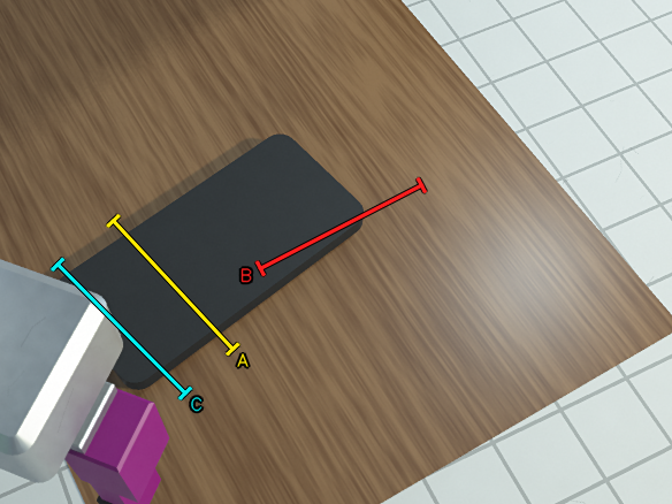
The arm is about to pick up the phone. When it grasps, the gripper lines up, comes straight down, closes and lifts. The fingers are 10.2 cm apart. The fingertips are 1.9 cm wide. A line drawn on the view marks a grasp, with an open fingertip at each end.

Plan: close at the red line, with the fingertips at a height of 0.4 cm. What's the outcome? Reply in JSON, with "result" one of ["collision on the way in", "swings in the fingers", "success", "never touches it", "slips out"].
{"result": "collision on the way in"}
